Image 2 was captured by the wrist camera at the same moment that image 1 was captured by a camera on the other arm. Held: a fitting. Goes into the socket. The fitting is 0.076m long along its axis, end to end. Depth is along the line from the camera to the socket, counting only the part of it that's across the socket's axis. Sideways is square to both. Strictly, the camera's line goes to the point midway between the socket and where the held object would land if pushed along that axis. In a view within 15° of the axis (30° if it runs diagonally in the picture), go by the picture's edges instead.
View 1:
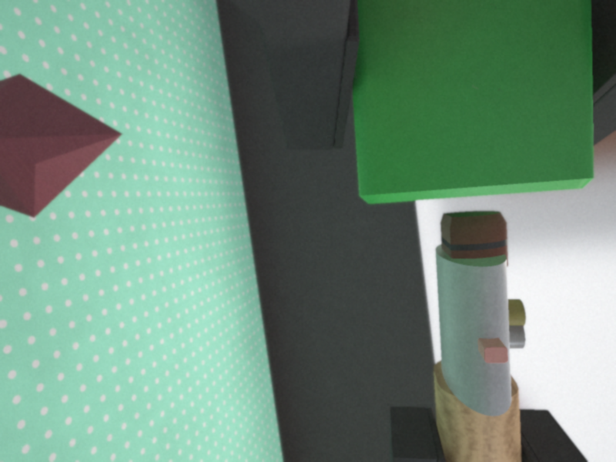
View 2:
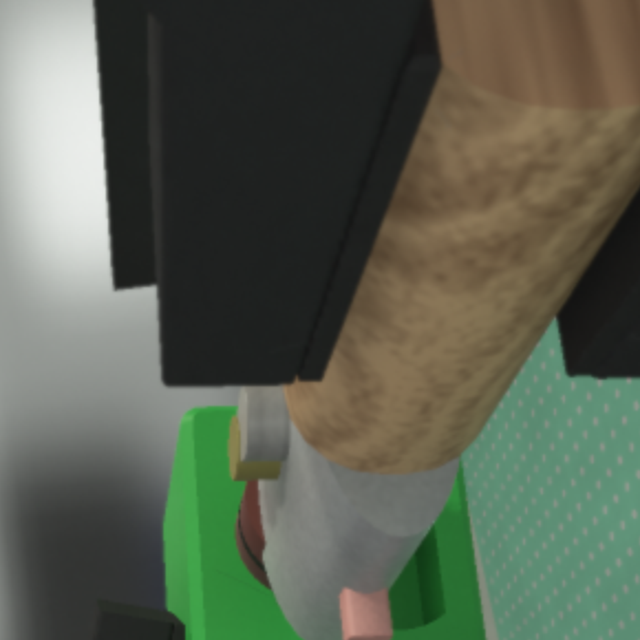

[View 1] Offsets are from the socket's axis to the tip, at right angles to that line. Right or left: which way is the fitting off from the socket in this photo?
It's off to the right.
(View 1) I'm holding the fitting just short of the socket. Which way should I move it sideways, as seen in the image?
Left.
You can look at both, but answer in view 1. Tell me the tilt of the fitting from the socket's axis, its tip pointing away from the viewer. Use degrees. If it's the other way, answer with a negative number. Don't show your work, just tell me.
-1
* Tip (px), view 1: x=465, y=213
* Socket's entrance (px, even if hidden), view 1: x=412, y=197
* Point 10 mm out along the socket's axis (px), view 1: x=415, y=241
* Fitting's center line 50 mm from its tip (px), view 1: x=475, y=425
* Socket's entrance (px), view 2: x=390, y=556
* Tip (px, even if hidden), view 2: x=302, y=542
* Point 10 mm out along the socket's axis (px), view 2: x=413, y=522
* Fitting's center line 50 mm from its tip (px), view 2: x=421, y=267
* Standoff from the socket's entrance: 4.4 mm
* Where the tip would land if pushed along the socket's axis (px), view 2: x=296, y=556
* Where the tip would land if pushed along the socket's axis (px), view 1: x=464, y=193
